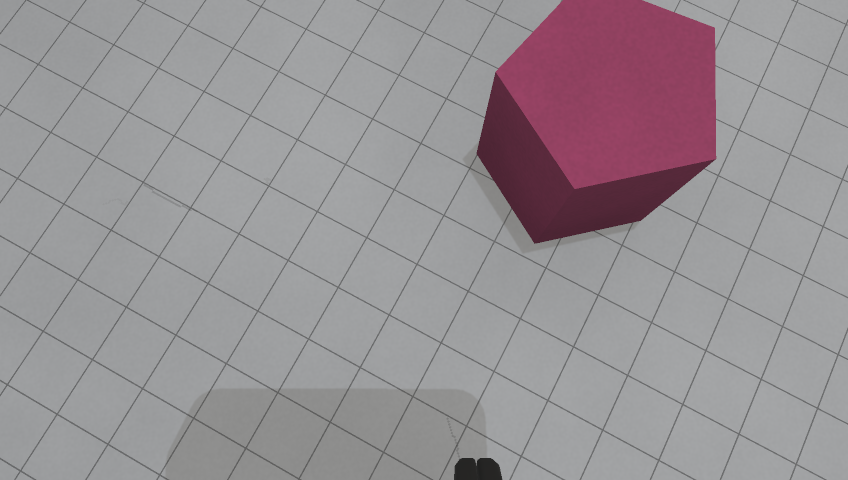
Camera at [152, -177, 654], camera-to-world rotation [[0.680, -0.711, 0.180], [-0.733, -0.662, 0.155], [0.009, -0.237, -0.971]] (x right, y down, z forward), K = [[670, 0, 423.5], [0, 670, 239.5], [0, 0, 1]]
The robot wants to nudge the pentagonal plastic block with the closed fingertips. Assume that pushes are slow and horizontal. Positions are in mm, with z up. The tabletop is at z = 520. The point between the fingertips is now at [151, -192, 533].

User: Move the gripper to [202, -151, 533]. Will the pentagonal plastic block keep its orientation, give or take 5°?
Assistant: No
